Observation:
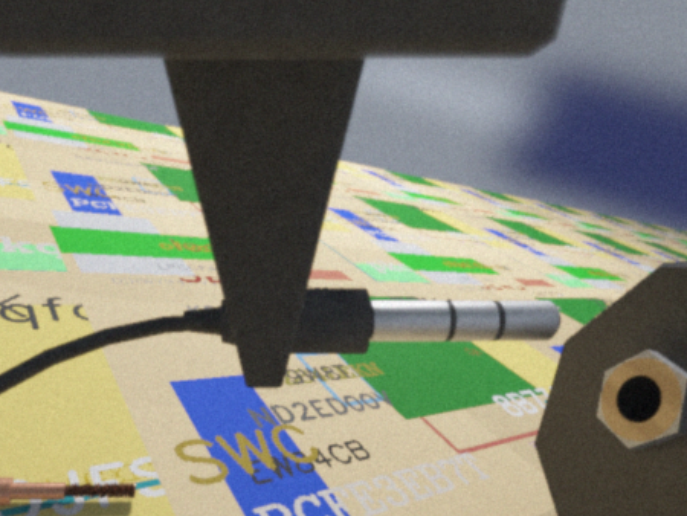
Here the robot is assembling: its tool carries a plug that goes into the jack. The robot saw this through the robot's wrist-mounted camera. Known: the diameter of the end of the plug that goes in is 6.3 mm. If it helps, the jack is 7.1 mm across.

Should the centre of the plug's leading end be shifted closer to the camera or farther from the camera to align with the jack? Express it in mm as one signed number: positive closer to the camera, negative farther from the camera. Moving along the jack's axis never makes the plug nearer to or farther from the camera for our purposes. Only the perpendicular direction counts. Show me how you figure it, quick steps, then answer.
Leading end at (552, 321), jack at (638, 399)
Gap along the axis ≈ 9.8 mm
Pushed straight in, it lands at (603, 333)
Its miss has a component of 52.8 px farther from the camera
Scale that way ≈ 5.71 px/mm
Offset = 52.8 / 5.71 = 9.2 mm
=> 9.2
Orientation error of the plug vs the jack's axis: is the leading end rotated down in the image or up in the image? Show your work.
Leading end at (552, 321)
50 mm back along its center line: (239, 321)
If it were straight, that would be at (248, 249)
The difference has a component of 72.4 px down in the image
At about 6.7 px/mm, that's 72.4 / 6.7 = 10.8 mm
Its rear end leans asin(10.8 / 50) = 12° that way, so its leading end points up in the image
=> up
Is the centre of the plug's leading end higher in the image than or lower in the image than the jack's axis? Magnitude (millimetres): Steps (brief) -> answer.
Leading end at (552, 321), jack at (638, 399)
Gap along the axis ≈ 9.8 mm
Pushed straight in, it lands at (603, 333)
Its miss has a component of 56.9 px up in the image
Scale that way ≈ 6.52 px/mm
Offset = 56.9 / 6.52 = 8.7 mm
=> higher, 8.7 mm
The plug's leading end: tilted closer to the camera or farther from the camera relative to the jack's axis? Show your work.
If it were straight, the plug would be seen about 50° from end-on
It's seen about 60° from end-on
Its rear end leans 60 - 50 = 10° farther from the camera, so its leading end points closer to the camera
=> closer
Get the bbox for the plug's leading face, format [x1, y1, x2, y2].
[544, 307, 560, 334]
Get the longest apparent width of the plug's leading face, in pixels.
28 px
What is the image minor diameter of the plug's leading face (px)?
16 px
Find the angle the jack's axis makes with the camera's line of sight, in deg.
42°
